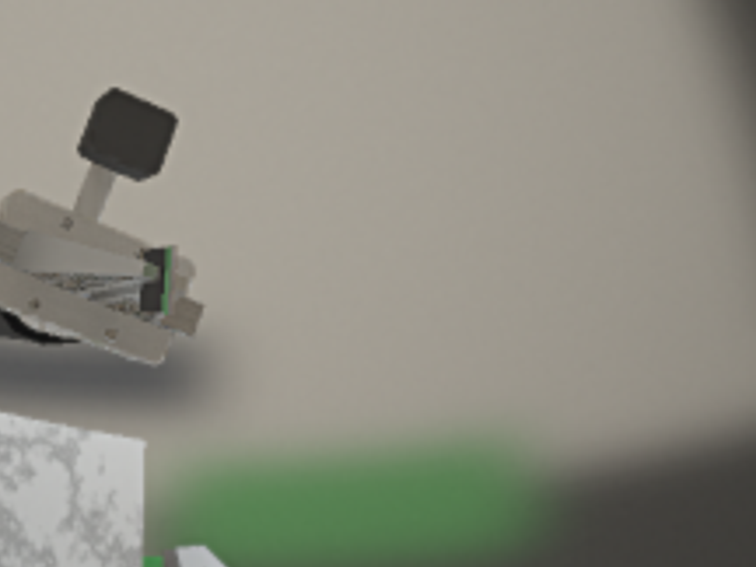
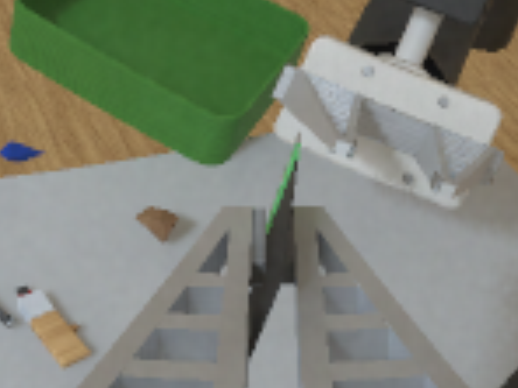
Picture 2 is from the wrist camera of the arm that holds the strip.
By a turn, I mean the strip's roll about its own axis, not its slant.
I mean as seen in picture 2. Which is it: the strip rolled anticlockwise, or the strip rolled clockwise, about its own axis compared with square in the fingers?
clockwise
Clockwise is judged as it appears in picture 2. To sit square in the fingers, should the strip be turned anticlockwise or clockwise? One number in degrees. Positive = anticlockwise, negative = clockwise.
17.1
